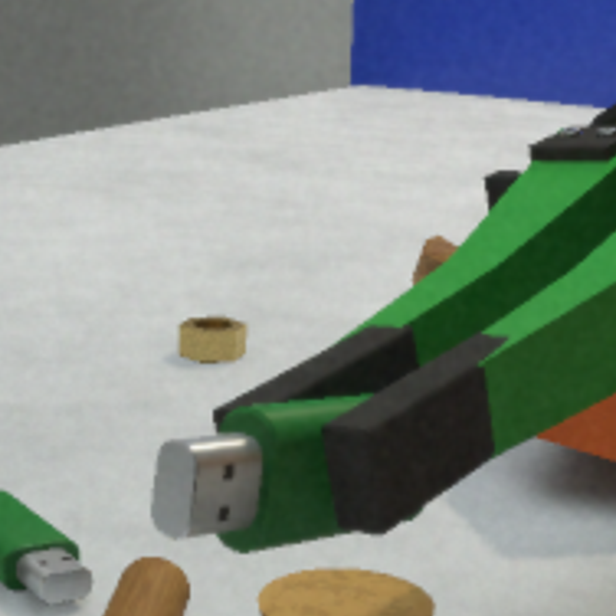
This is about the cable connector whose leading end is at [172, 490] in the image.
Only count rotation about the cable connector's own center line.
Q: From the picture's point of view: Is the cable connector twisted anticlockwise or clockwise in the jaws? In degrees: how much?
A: Clockwise, 7°
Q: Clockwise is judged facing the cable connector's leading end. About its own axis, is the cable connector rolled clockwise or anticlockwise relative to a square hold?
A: Clockwise
